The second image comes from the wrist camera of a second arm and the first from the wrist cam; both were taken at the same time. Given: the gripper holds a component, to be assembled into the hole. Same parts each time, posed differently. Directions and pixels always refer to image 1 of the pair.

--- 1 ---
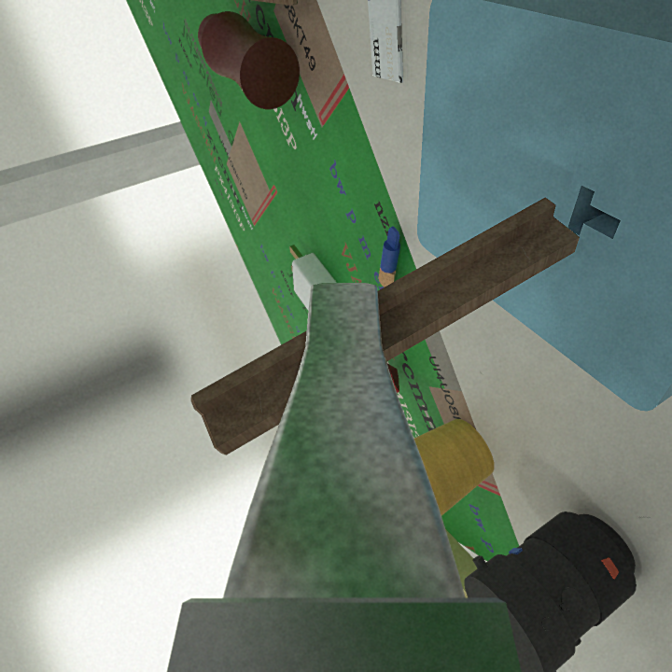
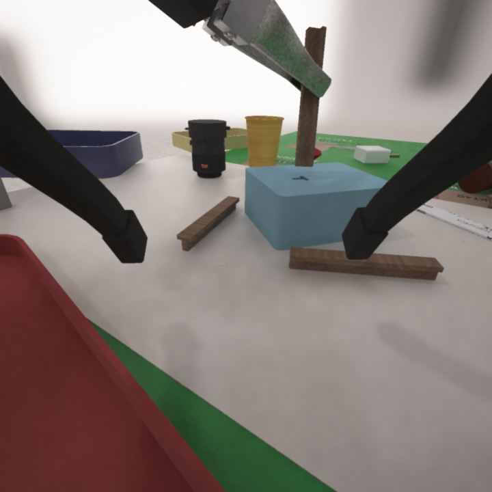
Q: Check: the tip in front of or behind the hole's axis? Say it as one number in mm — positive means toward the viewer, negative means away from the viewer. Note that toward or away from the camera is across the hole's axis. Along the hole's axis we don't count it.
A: -1

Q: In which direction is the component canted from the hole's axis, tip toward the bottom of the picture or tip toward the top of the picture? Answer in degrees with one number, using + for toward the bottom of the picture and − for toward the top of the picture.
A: -4

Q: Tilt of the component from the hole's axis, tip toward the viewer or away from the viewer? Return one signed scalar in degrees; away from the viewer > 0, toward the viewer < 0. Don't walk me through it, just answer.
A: -11

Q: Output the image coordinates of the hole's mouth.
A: [594, 218]

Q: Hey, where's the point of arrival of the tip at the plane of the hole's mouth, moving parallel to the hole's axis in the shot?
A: [588, 215]

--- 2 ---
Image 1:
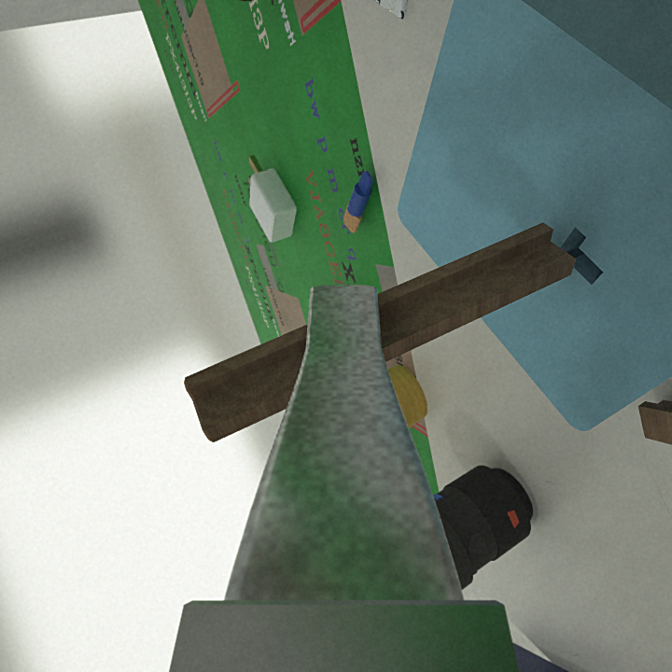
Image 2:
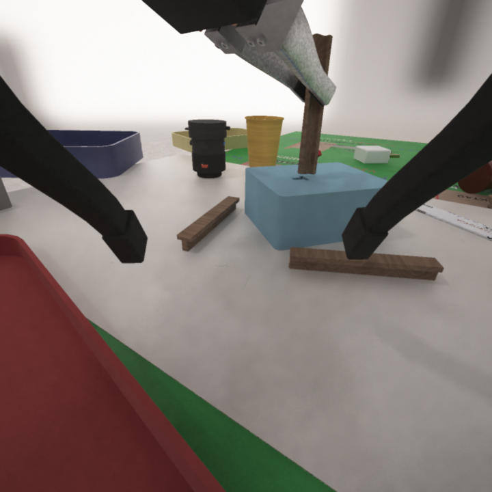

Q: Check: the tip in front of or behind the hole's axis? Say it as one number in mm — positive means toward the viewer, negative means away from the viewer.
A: -1

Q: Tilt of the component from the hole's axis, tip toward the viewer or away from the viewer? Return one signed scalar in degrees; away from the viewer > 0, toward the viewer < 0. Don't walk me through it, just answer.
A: -8

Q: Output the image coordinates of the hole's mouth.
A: [579, 261]

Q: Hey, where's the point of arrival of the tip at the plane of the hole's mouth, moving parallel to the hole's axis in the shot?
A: [567, 248]
